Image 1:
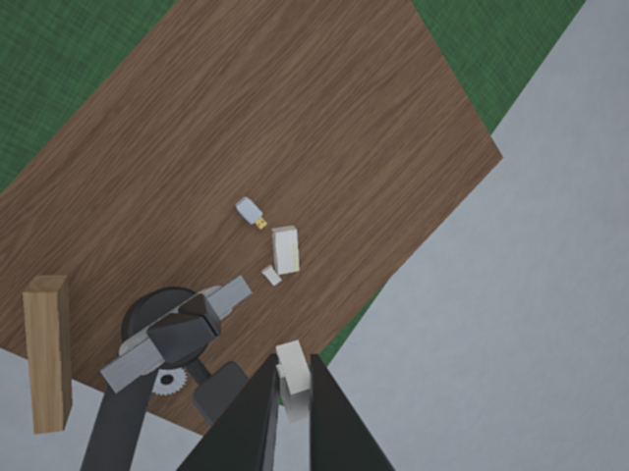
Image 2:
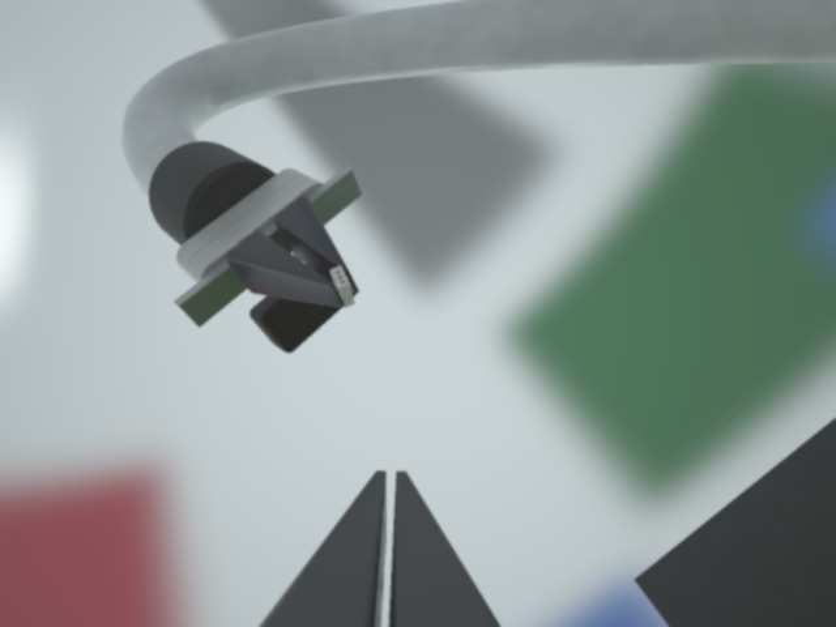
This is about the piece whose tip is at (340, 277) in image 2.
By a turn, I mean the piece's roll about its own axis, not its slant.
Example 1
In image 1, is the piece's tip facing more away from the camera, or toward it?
away
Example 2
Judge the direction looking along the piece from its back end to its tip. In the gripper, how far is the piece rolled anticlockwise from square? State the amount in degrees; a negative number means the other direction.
+19.5
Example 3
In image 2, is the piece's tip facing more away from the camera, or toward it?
toward
